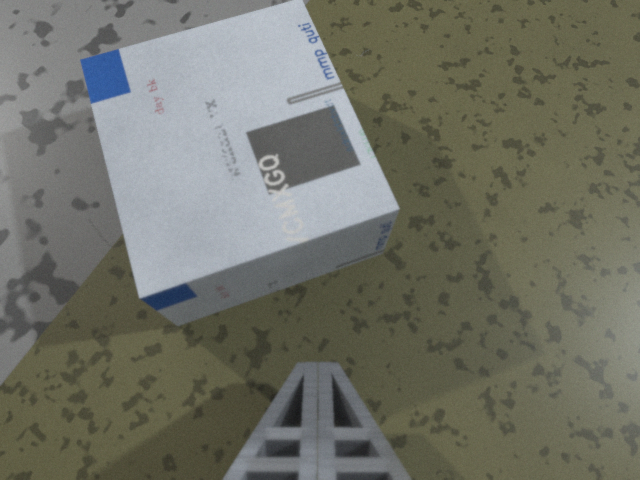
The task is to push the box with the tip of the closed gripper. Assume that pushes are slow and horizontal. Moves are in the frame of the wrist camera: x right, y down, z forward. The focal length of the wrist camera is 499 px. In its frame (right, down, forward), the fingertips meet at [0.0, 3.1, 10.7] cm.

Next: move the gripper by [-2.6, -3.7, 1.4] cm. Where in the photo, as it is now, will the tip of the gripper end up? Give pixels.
[211, 215]

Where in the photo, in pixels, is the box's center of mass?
[239, 161]

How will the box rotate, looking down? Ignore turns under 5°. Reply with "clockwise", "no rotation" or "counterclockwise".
clockwise
